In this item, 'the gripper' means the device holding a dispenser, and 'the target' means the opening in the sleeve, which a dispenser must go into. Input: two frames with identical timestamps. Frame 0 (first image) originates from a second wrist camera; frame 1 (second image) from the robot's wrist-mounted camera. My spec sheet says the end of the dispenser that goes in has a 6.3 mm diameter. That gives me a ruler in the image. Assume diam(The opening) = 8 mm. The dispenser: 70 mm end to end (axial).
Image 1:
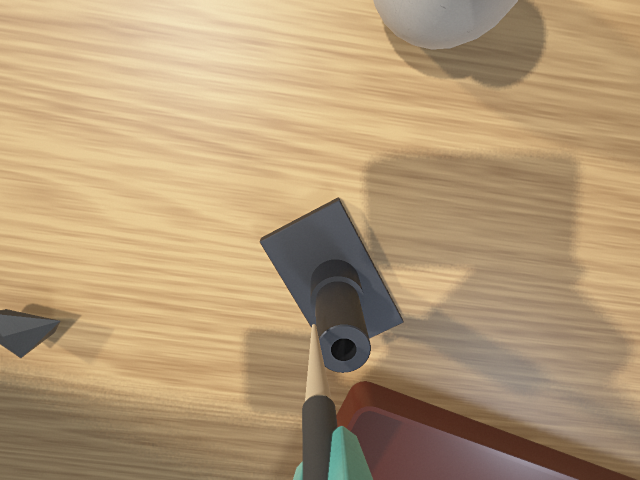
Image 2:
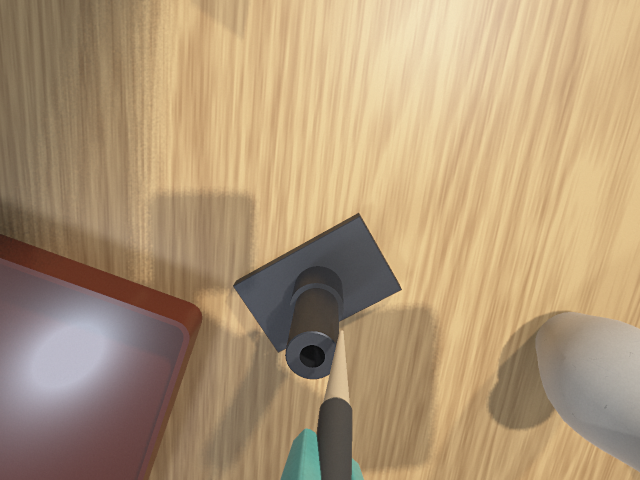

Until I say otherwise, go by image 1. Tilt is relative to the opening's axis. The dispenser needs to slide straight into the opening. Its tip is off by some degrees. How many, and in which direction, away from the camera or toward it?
3 degrees, toward the camera.

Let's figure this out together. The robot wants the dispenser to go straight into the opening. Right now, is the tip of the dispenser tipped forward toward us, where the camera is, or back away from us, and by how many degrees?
Forward toward us, 3 degrees.

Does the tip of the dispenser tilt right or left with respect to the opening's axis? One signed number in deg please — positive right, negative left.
-1

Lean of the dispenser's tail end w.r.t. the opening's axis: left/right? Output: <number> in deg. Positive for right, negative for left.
1

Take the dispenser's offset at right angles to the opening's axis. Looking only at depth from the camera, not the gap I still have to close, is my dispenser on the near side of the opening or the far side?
It's on the near side.

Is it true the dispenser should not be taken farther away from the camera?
No
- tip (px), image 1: (313, 326)
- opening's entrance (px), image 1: (343, 349)
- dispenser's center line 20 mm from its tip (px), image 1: (316, 368)
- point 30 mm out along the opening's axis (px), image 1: (352, 417)
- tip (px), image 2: (341, 332)
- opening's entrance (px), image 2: (312, 356)
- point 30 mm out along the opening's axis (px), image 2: (306, 424)
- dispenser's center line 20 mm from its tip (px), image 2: (338, 372)
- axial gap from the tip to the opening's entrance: 1.7 mm
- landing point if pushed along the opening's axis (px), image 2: (341, 329)
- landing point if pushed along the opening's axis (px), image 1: (313, 323)

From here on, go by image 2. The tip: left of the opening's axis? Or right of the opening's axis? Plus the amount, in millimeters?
8.6 mm right

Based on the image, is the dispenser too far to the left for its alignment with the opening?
No
